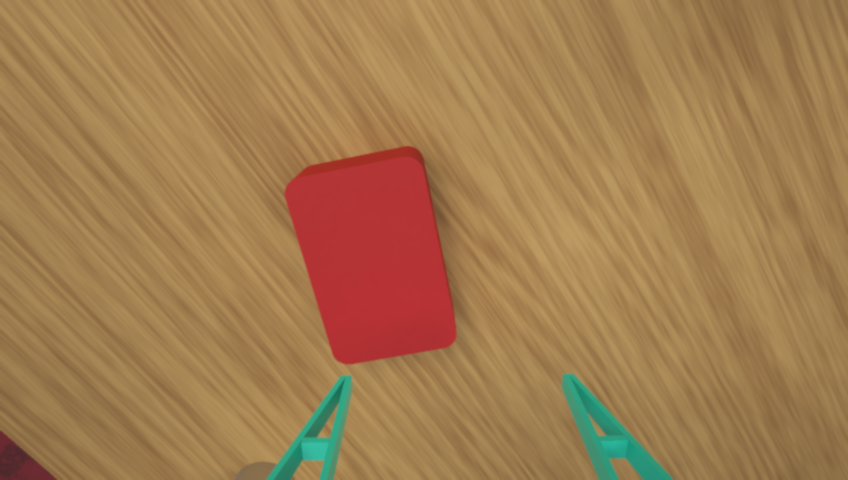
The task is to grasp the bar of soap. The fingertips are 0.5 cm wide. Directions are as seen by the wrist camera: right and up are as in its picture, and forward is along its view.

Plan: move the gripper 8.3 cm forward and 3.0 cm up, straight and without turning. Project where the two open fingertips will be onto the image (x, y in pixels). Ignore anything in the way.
(376, 274) and (516, 273)

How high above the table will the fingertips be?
-0.1 cm

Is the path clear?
No

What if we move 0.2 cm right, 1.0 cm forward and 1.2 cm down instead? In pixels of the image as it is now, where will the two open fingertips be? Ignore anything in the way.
(363, 409) and (561, 407)

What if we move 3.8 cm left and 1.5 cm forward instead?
(251, 370) and (443, 368)

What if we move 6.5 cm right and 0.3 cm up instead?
(550, 372) and (760, 371)

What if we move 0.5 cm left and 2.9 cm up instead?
(336, 293) and (546, 291)

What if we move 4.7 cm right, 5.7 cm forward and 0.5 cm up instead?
(477, 333) and (633, 332)

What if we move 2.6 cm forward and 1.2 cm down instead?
(362, 394) and (543, 393)

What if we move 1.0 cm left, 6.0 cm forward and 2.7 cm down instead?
(347, 406) and (502, 405)
